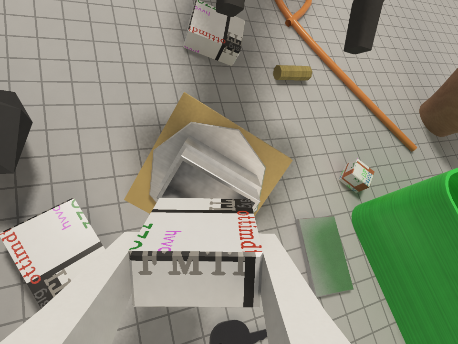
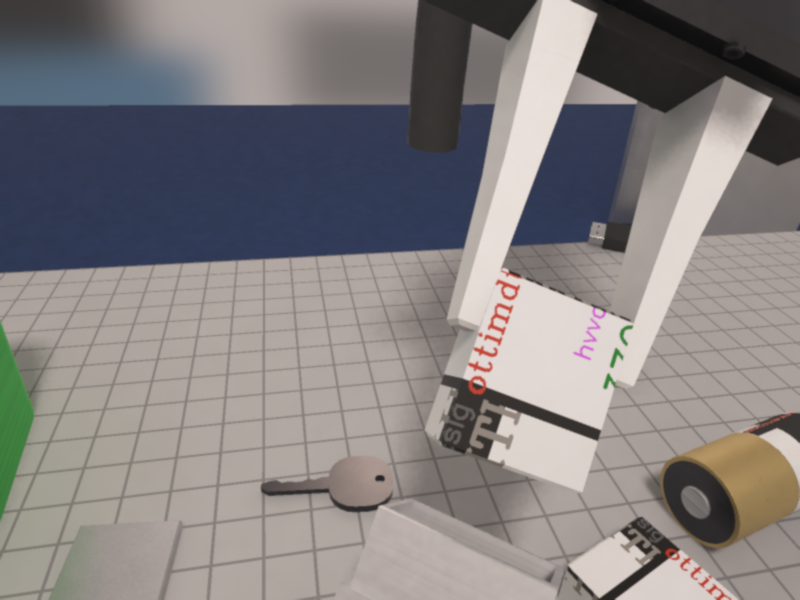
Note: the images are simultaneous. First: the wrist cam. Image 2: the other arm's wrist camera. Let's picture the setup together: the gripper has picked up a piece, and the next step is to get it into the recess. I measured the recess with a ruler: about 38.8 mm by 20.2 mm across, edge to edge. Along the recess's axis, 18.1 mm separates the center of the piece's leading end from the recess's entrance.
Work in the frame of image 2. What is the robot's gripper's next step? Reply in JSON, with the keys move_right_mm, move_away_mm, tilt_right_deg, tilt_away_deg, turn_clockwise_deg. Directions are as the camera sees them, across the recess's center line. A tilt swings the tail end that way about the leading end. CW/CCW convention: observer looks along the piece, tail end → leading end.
{"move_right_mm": -0.1, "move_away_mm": -1.4, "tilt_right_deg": 0, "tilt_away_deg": 0, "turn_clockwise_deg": 30}
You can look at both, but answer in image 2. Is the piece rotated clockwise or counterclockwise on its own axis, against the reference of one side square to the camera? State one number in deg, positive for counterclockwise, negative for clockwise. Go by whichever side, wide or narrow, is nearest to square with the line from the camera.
22
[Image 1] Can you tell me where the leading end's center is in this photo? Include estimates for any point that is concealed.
(205, 218)
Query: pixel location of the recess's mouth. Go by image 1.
(208, 200)
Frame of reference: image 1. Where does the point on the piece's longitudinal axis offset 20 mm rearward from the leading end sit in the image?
(201, 240)
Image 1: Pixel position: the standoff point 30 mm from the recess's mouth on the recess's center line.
(204, 227)
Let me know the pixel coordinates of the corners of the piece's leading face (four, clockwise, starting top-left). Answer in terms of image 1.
(162, 199), (247, 200), (246, 236), (163, 235)
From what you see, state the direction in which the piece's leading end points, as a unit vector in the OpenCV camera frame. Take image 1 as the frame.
[-0.01, -0.27, 0.96]
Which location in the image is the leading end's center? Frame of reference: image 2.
(498, 463)
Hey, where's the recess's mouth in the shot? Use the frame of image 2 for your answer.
(474, 537)
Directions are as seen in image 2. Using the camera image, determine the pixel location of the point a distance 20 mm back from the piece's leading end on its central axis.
(524, 386)
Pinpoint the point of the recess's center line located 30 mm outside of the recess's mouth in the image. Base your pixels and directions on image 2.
(513, 416)
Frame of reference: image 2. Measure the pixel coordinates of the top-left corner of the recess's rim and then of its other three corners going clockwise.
(388, 507), (414, 500), (557, 565), (550, 582)
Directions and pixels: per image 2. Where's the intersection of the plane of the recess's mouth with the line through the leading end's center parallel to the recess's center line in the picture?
(474, 536)
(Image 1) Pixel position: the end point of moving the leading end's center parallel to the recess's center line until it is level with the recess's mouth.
(207, 202)
